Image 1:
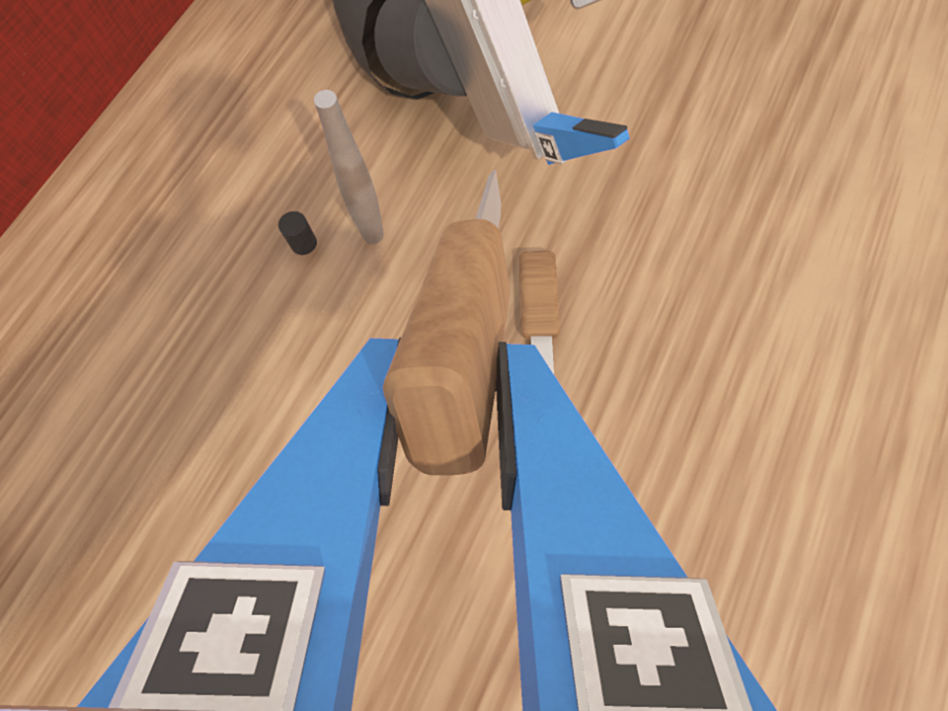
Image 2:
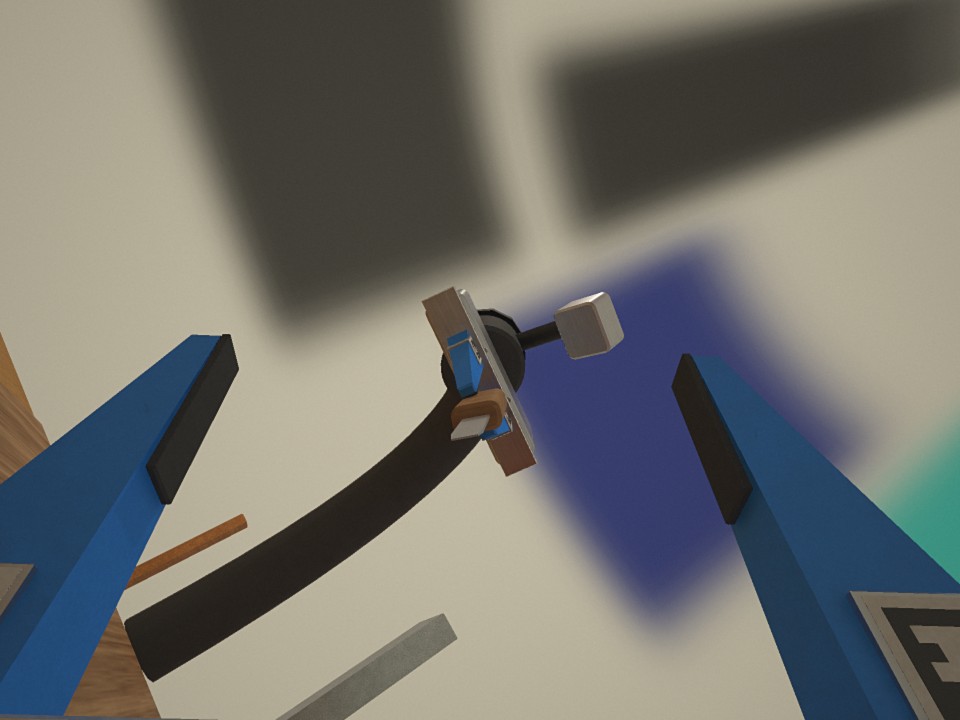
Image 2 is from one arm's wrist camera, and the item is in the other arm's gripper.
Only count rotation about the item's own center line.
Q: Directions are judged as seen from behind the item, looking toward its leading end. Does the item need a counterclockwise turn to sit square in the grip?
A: No
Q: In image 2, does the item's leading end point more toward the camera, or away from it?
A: Toward
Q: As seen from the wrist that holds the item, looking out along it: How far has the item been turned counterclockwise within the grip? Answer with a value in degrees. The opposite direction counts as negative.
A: 13
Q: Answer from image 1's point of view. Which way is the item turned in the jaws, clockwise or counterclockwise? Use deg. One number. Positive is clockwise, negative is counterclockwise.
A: -13
